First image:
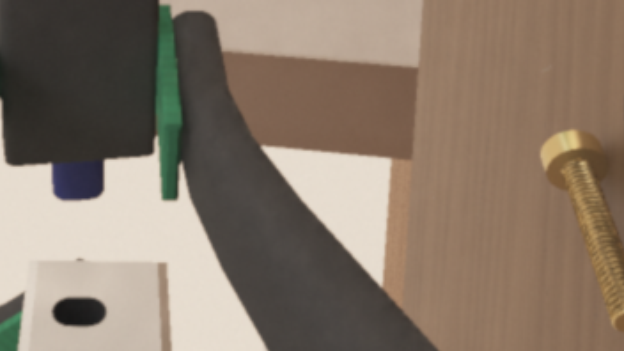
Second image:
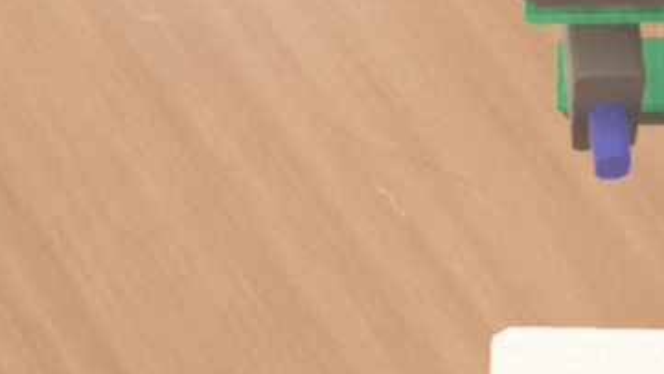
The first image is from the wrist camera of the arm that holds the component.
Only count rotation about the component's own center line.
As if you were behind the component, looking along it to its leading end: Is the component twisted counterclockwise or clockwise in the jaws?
counterclockwise

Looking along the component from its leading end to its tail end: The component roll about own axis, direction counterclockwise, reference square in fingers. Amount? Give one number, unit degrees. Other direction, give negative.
-10

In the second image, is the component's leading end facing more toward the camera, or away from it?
toward
